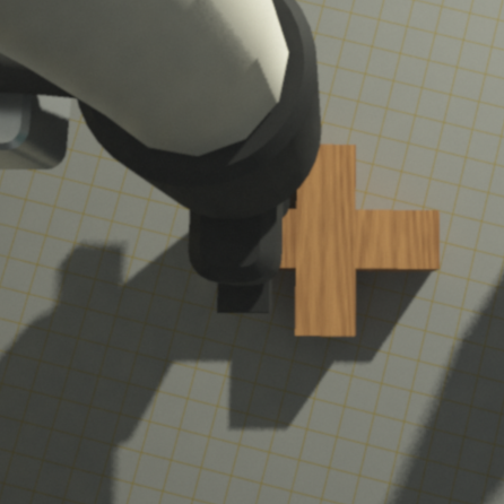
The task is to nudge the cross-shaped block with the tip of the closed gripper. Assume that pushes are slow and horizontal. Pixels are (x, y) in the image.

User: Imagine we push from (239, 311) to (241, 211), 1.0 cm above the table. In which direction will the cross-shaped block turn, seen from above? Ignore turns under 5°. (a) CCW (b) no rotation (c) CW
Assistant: c
